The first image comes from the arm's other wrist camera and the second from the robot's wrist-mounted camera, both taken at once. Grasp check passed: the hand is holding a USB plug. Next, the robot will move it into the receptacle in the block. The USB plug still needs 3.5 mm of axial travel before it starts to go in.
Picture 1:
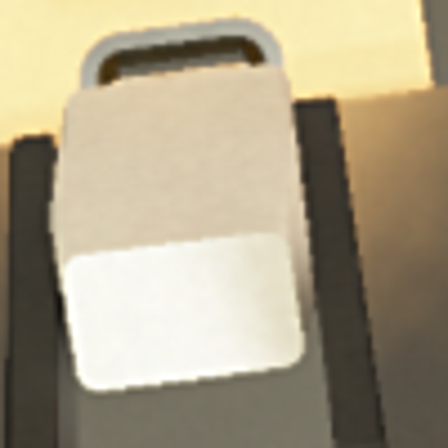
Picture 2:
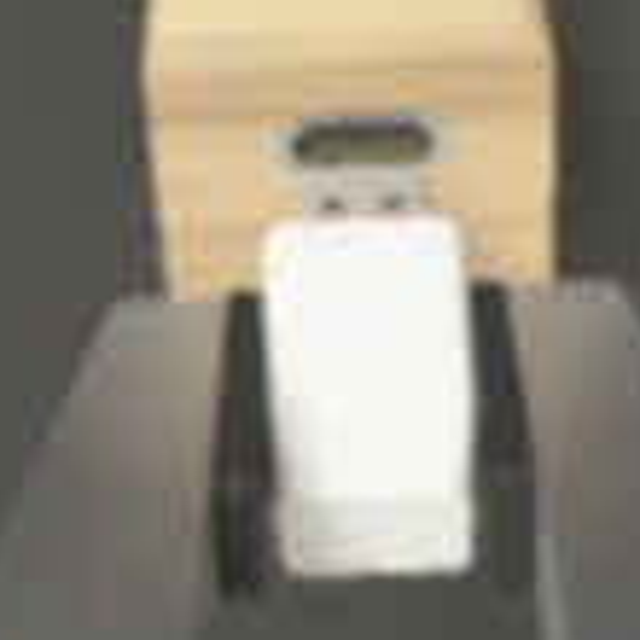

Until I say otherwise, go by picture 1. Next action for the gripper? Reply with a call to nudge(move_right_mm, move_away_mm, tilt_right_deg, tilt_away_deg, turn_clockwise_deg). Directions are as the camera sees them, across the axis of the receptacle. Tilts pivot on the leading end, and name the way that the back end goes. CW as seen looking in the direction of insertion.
nudge(-0.2, 0.1, 0, 0, 0)
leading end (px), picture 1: (184, 93)
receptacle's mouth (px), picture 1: (181, 72)
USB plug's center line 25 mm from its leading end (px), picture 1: (183, 283)
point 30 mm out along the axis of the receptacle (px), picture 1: (179, 298)
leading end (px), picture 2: (361, 183)
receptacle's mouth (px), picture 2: (363, 145)
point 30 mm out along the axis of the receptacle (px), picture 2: (378, 511)
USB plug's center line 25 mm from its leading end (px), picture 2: (374, 491)
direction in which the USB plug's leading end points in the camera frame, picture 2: [0.00, -0.60, 0.80]
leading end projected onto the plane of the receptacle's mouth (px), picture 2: (360, 146)
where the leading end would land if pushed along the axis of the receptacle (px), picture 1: (184, 70)

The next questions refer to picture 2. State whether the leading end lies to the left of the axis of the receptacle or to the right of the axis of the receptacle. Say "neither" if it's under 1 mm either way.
neither
